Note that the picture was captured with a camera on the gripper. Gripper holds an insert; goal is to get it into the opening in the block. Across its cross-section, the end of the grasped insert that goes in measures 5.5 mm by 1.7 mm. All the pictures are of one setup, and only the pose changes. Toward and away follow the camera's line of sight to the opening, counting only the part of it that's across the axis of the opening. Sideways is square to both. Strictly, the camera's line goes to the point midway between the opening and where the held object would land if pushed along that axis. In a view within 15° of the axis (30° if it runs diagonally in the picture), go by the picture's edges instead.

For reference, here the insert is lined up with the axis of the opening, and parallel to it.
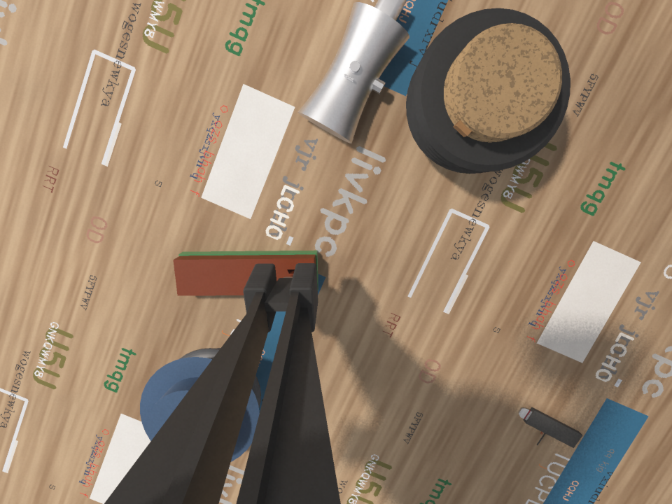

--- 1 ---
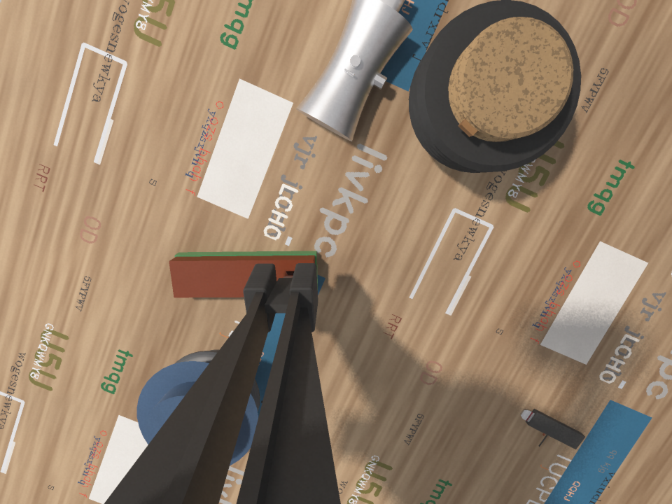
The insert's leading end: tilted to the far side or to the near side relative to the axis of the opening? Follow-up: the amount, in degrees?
0°
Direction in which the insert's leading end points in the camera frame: [0.02, -0.26, 0.97]

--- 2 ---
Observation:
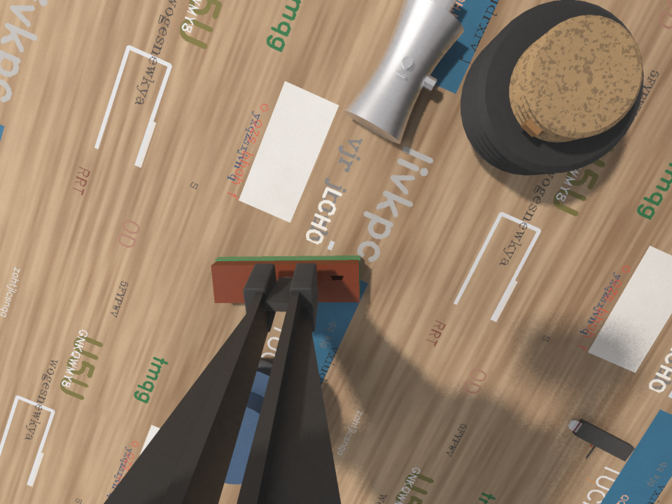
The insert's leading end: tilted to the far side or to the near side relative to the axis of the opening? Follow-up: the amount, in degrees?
0°
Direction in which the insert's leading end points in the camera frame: [0.02, -0.23, 0.97]

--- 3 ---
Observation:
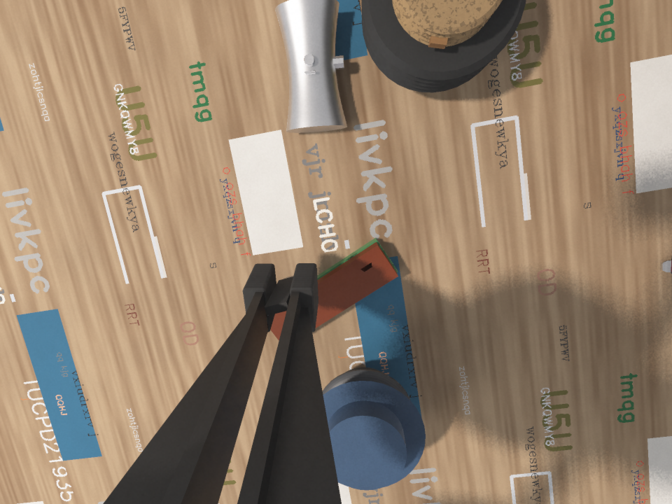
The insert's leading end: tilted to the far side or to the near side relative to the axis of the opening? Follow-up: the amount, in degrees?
Near side, 2°
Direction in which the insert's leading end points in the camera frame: [0.03, -0.26, 0.97]

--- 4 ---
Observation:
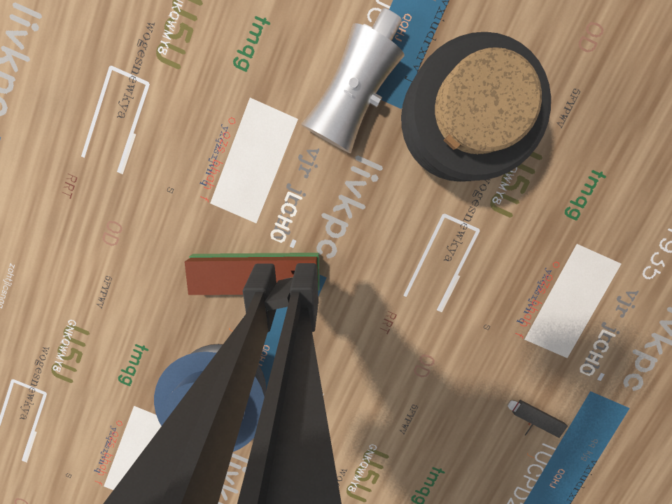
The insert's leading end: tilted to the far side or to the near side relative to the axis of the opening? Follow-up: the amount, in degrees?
Far side, 2°
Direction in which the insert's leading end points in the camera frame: [0.02, -0.19, 0.98]

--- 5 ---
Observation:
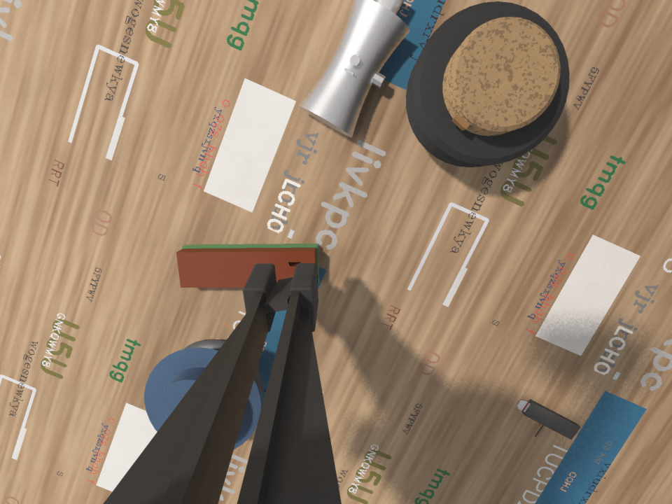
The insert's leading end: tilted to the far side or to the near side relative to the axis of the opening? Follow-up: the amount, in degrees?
Far side, 1°
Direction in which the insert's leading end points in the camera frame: [0.02, -0.23, 0.97]
